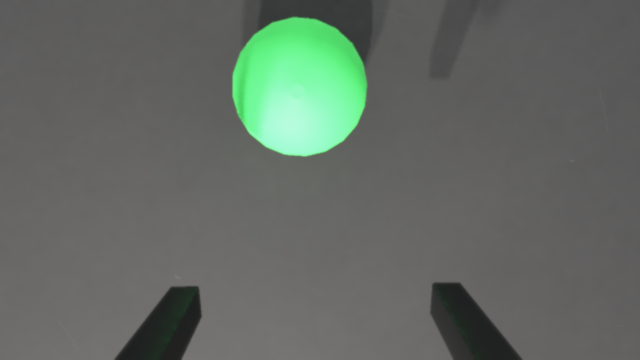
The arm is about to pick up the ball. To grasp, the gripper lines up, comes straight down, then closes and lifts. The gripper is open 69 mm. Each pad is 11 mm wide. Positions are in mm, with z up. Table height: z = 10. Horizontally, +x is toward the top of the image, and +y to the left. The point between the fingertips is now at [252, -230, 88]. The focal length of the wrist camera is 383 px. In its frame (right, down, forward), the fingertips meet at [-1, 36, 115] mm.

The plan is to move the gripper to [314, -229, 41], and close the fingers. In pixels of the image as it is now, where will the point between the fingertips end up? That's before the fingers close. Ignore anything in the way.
[313, 86]

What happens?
It's held firmly, and lifts cleanly.
